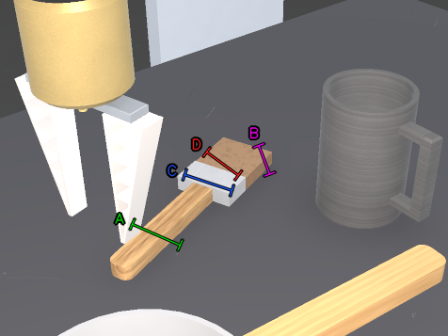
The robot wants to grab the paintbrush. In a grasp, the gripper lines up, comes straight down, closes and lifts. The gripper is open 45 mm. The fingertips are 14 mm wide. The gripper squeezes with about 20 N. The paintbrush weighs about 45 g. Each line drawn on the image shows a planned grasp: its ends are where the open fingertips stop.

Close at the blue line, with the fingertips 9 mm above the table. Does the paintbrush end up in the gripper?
No.
